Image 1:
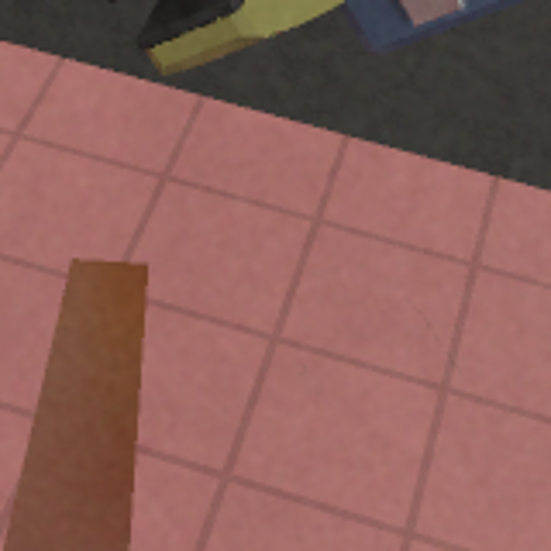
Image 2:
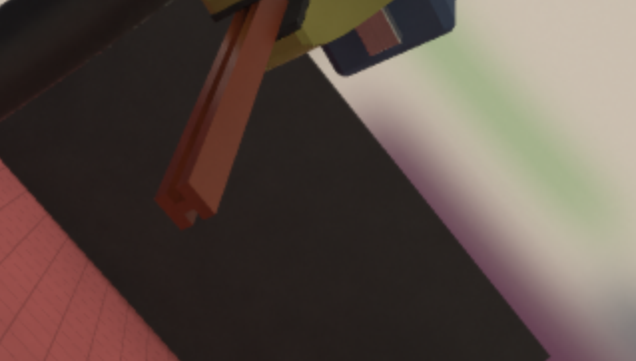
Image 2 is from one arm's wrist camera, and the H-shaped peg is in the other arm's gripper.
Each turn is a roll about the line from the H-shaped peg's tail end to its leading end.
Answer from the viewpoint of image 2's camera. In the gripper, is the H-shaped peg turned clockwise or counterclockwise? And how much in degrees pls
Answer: counterclockwise, 4°
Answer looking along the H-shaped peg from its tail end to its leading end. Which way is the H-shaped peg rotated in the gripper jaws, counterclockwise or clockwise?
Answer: clockwise
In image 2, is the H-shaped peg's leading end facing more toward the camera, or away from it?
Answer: toward
